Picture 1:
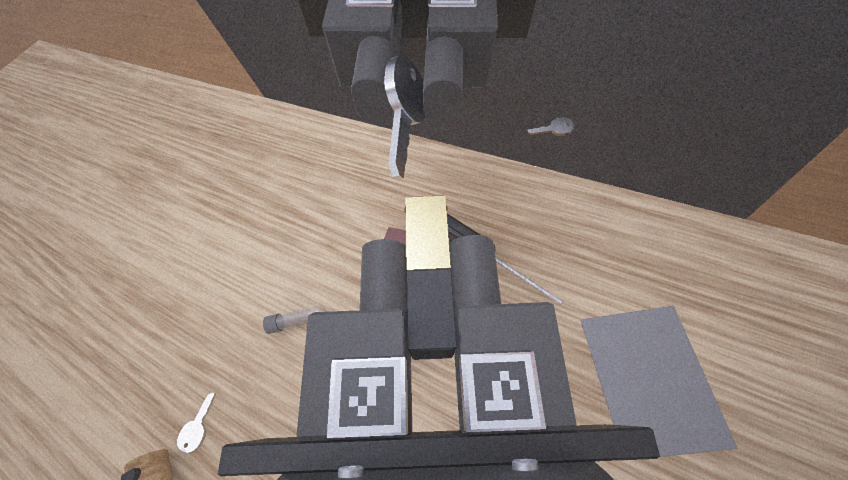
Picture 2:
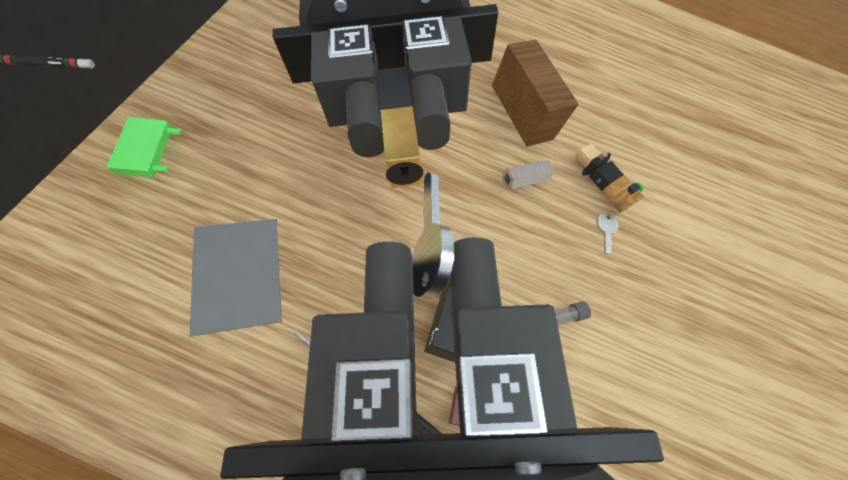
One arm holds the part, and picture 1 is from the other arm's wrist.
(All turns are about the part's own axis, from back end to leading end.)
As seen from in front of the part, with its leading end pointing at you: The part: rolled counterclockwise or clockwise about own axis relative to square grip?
Counterclockwise
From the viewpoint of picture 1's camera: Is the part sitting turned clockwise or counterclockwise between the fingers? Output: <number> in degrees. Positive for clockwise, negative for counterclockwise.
-27
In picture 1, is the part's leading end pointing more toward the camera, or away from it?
Toward
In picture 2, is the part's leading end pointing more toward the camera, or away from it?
Away
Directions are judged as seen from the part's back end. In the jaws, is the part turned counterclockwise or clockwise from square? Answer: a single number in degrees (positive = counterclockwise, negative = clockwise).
-27
